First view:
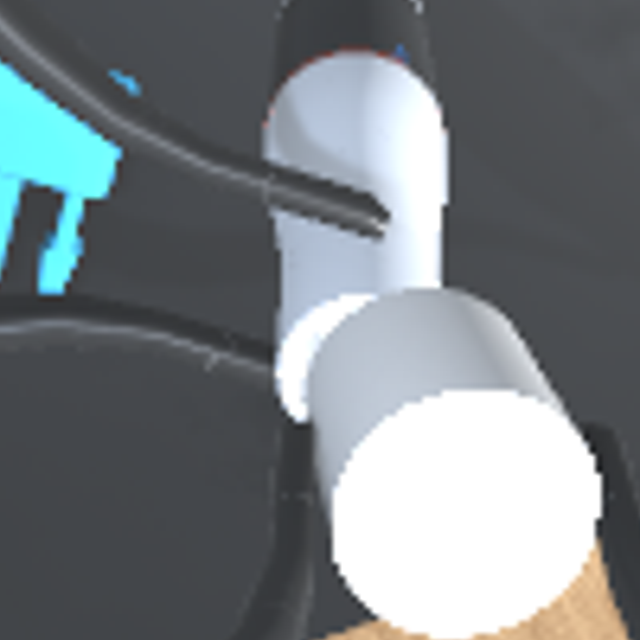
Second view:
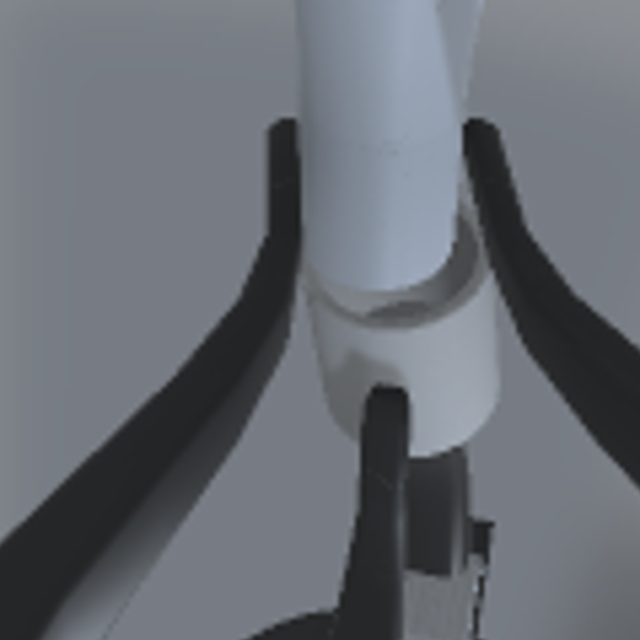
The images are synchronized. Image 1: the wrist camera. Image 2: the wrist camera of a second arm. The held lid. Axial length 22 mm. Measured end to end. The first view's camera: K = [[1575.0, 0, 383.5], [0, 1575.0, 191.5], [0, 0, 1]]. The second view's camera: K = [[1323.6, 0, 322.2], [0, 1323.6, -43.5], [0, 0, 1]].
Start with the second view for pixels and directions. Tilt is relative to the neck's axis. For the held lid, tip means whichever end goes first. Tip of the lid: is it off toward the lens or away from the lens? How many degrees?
Toward the lens, 5°
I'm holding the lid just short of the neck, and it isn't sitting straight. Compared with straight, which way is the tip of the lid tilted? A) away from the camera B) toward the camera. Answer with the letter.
B
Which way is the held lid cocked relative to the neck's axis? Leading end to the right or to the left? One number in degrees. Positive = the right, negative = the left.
-8
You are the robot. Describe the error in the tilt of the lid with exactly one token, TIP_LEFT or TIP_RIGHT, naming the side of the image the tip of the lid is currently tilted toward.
TIP_LEFT
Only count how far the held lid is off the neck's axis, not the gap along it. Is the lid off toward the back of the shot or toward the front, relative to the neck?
Toward the back
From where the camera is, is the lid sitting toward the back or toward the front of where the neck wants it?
back
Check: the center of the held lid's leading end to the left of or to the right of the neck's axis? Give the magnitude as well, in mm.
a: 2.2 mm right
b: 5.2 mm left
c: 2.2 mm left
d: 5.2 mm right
a
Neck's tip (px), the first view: (364, 375)
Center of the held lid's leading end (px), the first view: (418, 395)
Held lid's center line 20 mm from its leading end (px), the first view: (463, 506)
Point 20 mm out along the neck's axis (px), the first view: (369, 503)
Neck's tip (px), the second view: (374, 236)
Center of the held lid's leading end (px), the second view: (394, 252)
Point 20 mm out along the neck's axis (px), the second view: (367, 375)
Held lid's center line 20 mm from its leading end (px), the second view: (410, 371)
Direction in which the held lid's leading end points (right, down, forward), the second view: [-0.12, -0.81, -0.57]
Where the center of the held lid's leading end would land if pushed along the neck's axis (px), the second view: (397, 210)
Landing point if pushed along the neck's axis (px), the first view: (414, 361)
